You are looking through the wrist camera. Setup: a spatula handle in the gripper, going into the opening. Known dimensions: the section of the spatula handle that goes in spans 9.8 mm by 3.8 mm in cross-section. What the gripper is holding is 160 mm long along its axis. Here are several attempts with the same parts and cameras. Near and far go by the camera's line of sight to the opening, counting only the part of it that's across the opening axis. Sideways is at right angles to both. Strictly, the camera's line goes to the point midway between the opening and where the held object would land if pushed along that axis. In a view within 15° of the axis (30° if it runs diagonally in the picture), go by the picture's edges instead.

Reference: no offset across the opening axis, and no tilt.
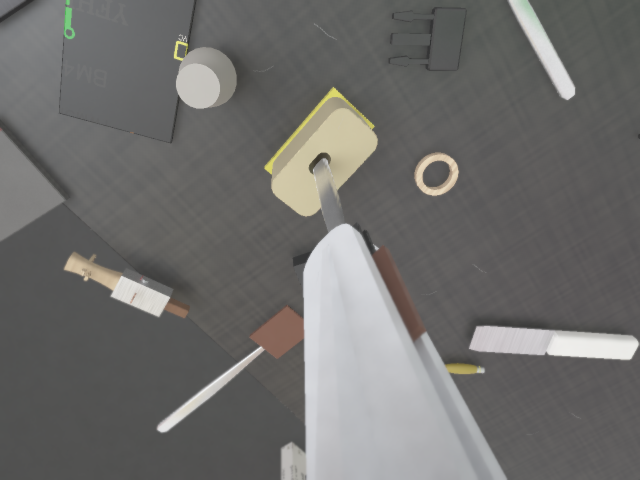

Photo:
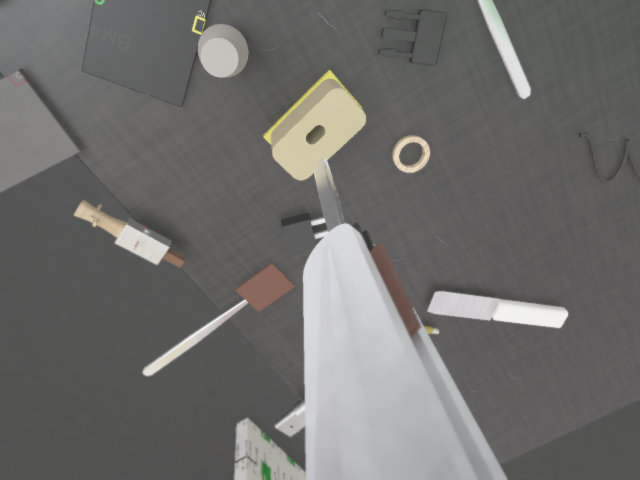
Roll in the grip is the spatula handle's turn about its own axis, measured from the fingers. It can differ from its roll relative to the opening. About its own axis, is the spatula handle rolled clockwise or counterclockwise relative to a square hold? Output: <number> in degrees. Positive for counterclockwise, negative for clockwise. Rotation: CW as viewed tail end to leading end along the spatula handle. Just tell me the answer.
+6.5
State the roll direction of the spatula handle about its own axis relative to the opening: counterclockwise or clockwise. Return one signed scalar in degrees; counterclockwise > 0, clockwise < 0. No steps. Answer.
+11.7
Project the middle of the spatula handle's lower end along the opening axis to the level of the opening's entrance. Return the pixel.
[310, 139]

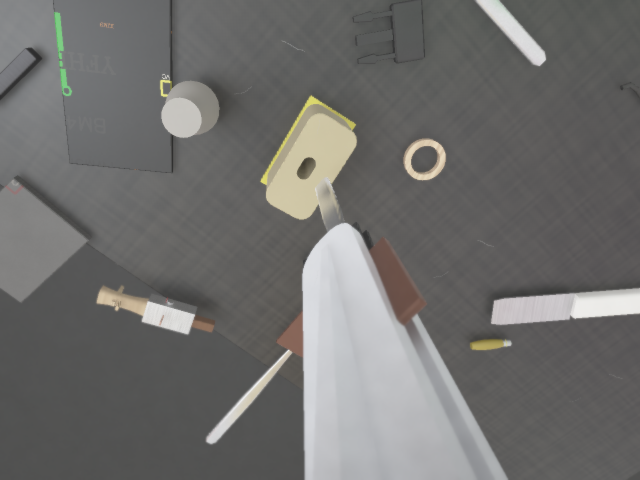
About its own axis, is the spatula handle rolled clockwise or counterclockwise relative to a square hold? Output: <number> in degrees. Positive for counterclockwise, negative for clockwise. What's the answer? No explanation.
-0.2
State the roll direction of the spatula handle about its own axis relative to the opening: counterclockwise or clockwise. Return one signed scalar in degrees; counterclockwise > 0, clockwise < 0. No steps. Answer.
-9.9
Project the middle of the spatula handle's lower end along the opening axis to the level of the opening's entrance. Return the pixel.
[319, 175]

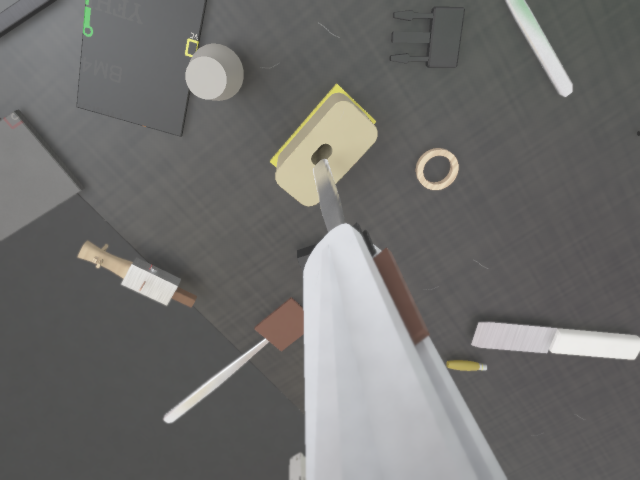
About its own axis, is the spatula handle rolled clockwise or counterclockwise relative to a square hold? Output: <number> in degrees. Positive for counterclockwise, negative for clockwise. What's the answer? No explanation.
-5.4
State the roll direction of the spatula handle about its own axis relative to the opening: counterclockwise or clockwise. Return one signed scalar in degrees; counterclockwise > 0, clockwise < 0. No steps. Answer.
-5.4
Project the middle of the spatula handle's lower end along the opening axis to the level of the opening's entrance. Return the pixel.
[318, 158]

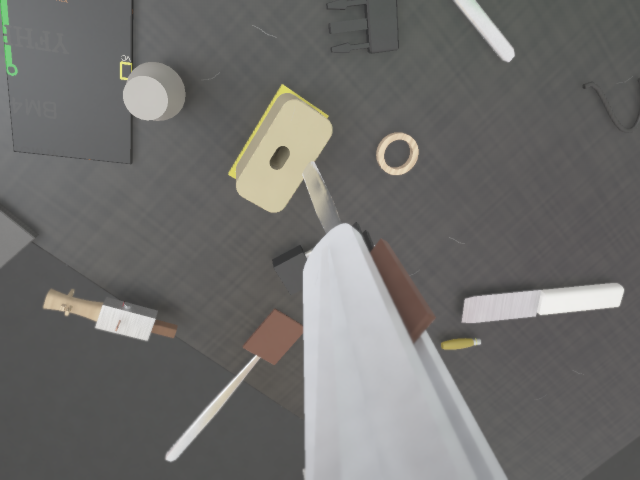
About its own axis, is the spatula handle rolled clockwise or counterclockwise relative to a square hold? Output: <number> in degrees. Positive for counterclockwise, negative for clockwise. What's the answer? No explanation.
+8.5
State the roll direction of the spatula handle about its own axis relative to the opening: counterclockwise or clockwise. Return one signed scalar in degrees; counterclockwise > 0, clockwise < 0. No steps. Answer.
+0.9
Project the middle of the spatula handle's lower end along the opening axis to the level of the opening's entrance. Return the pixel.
[306, 164]

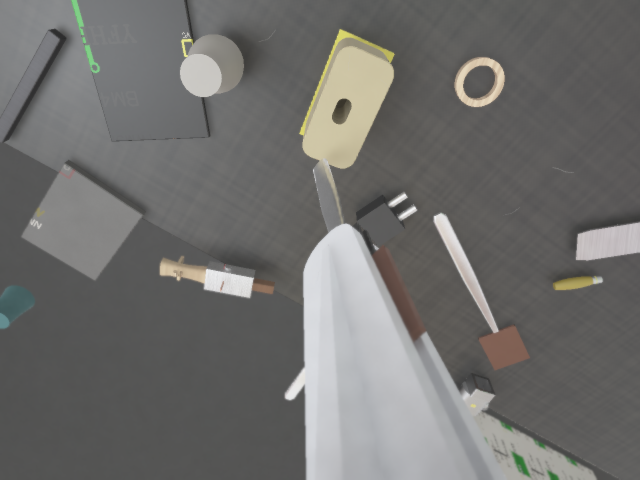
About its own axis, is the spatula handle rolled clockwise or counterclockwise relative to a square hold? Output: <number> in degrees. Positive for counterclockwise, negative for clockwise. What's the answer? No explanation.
0.0
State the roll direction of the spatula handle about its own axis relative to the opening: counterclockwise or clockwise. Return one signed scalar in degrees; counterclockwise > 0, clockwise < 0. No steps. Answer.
-20.1
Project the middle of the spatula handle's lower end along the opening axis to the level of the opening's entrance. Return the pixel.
[320, 158]

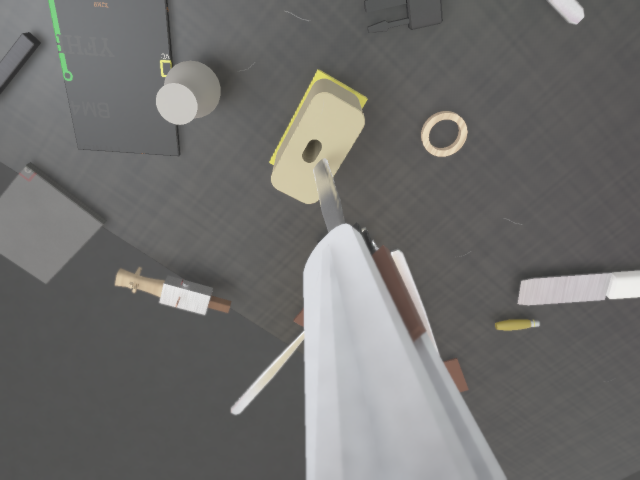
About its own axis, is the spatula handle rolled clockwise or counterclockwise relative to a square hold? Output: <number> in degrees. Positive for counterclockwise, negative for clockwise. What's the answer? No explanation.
0.0
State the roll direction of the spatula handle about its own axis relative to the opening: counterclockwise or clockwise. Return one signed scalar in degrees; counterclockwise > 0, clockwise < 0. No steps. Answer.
-13.1
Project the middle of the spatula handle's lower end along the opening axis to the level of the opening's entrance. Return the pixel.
[319, 160]
